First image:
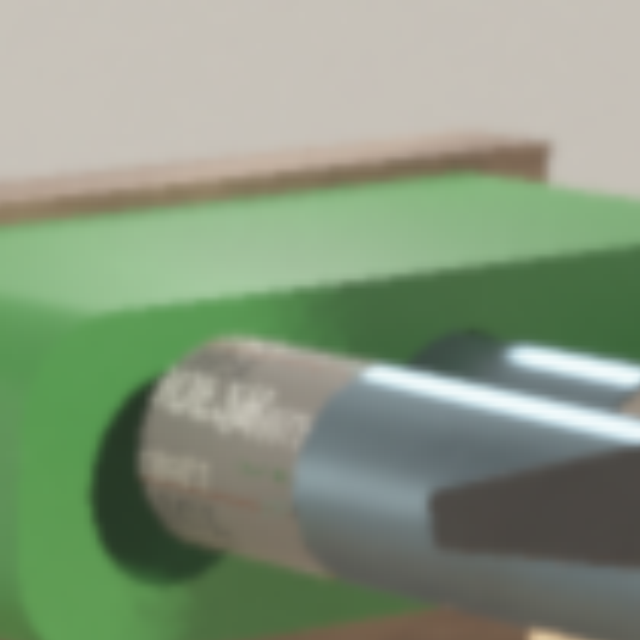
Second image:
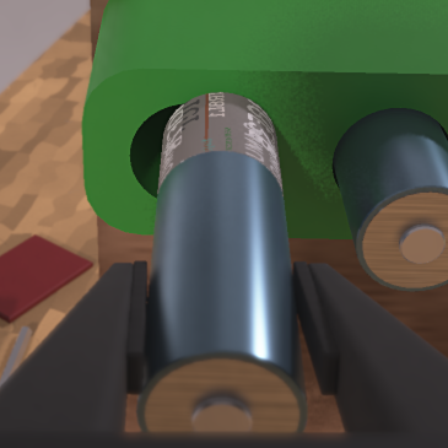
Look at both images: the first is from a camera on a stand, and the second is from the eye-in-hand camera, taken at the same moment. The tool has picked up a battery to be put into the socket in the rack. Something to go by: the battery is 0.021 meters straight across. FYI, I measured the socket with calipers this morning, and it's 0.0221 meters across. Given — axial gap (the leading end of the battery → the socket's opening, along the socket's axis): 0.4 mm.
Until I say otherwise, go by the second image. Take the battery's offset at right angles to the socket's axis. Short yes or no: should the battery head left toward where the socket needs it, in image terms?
Yes
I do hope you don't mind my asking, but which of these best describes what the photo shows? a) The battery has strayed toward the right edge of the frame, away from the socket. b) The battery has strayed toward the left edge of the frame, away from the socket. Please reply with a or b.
a
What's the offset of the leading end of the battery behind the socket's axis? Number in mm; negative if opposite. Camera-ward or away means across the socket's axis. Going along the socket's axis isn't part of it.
-2.9
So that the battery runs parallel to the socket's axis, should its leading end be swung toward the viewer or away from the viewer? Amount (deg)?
0°
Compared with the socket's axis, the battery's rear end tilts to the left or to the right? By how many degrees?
1° left
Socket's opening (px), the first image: (175, 478)
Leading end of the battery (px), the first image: (221, 440)
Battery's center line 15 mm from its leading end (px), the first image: (327, 465)
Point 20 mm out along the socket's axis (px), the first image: (320, 512)
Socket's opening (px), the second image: (188, 156)
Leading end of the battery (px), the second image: (219, 143)
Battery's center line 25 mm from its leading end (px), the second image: (220, 216)
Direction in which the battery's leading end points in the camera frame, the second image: [0.05, -0.55, 0.83]
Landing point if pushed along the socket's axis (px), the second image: (219, 142)
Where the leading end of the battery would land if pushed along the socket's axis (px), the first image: (219, 439)
